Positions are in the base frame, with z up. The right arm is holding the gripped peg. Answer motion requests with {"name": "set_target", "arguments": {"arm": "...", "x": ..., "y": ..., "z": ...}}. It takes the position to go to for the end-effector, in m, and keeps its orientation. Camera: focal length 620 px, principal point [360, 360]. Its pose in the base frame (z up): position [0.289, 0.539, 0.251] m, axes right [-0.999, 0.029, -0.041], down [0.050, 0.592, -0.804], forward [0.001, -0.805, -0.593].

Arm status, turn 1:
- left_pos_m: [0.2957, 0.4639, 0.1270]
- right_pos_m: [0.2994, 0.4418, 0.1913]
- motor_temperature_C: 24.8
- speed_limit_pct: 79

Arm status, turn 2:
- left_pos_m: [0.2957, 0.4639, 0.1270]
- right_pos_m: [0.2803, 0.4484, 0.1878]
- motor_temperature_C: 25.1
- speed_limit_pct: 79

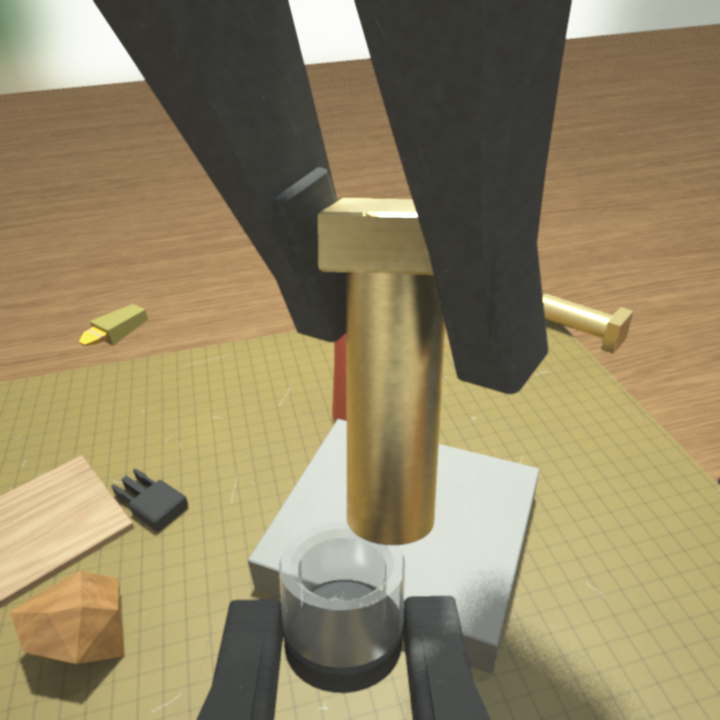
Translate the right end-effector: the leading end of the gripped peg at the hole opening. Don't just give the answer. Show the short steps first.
Now at [0.2803, 0.4484, 0.1878]
Move by [0.0101, 0.0006, -0.0121]
x: 0.2803 + 0.0101 = 0.2904
y: 0.4484 + 0.0006 = 0.4490
z: 0.1878 - 0.0121 = 0.1757
Answer: {"name": "set_target", "arguments": {"arm": "right", "x": 0.2904, "y": 0.4490, "z": 0.1757}}
